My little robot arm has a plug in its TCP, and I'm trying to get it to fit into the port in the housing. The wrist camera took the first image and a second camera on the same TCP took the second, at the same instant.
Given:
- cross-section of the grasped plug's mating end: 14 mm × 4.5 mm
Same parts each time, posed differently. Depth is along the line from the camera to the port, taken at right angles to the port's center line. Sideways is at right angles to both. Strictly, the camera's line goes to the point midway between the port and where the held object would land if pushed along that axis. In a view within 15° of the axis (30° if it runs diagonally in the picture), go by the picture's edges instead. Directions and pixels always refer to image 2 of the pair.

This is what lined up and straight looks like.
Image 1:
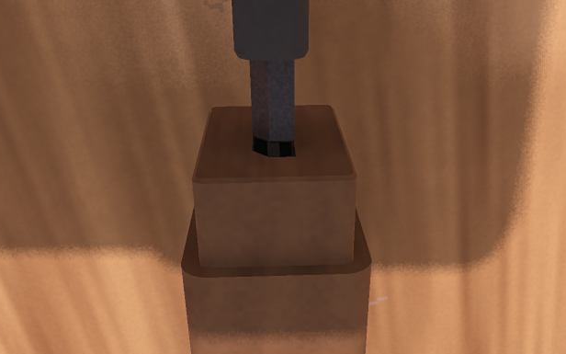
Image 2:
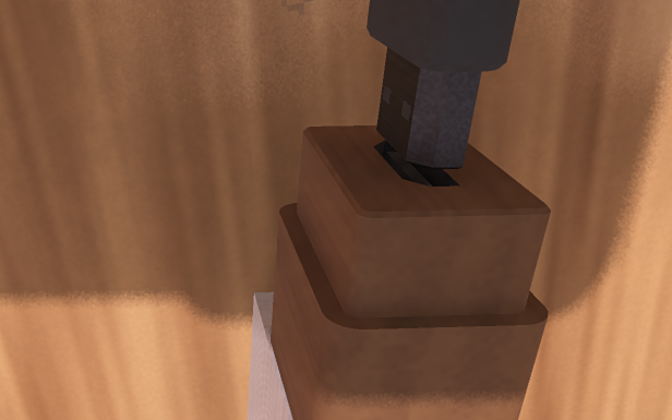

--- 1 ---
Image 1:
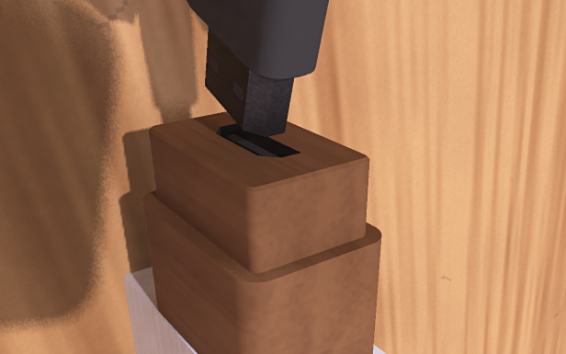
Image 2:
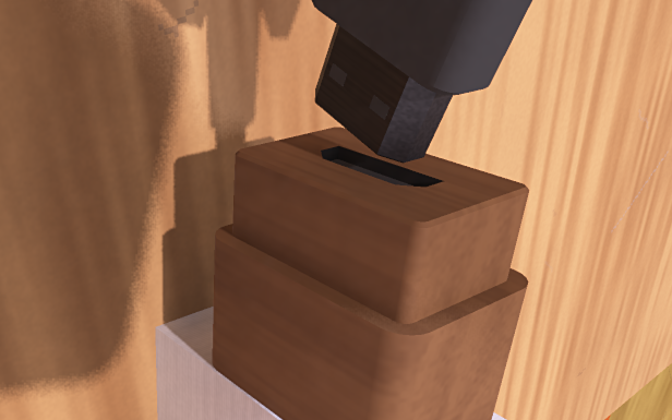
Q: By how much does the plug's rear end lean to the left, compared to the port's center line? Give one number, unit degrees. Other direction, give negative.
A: -13.0
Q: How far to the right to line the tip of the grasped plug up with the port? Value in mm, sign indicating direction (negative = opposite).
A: 2

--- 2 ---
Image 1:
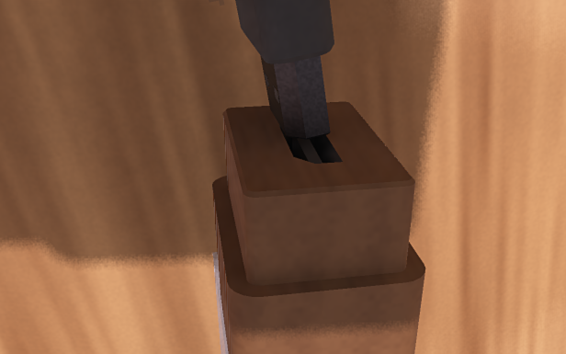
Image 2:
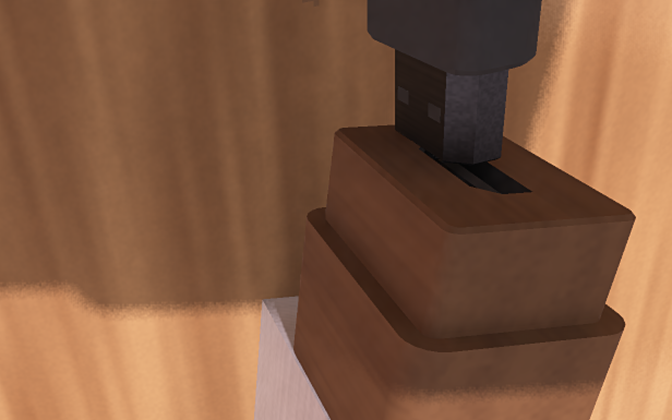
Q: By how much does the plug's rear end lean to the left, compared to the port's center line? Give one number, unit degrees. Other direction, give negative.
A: 7.8
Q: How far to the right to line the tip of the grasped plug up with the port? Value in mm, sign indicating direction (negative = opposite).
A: 3

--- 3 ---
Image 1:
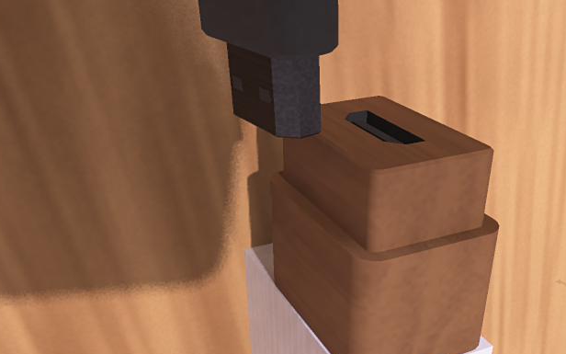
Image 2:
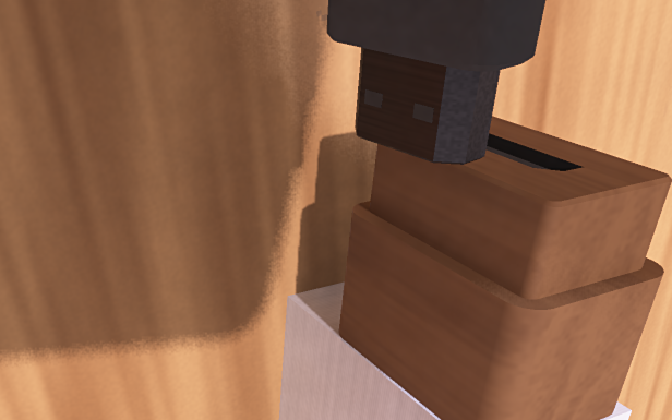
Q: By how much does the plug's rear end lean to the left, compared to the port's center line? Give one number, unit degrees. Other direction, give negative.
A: 1.2
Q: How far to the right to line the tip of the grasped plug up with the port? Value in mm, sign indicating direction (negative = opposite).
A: 10

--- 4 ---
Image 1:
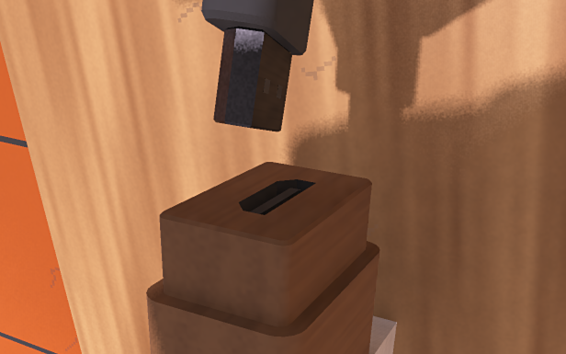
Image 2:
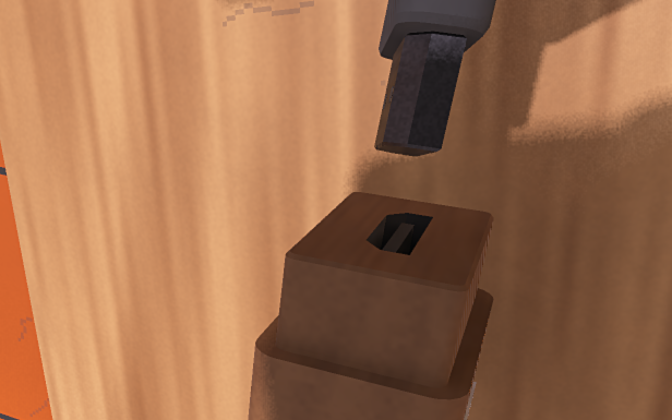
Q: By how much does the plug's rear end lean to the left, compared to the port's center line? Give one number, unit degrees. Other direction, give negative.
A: -2.5
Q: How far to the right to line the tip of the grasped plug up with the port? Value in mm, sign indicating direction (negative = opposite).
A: 1

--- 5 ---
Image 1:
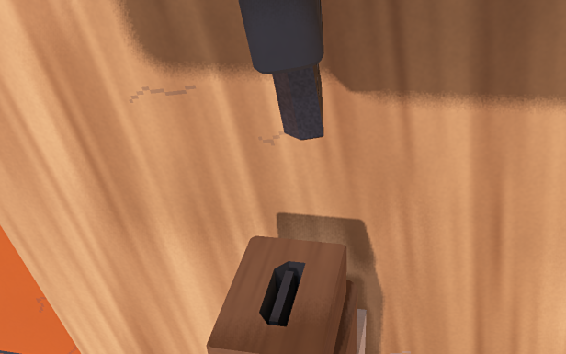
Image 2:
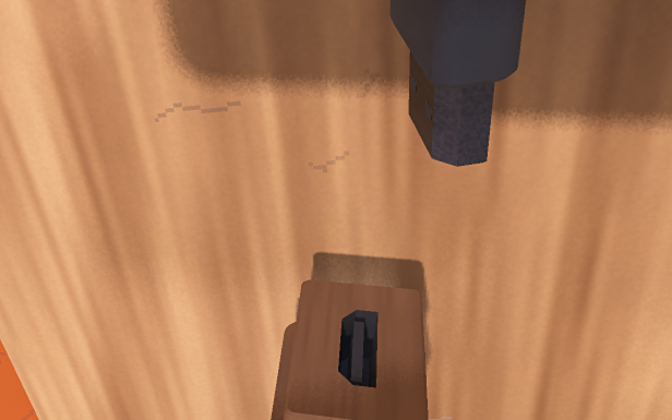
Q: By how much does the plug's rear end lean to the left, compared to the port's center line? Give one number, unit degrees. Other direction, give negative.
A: 7.6
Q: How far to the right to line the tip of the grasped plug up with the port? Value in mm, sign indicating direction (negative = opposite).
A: -5
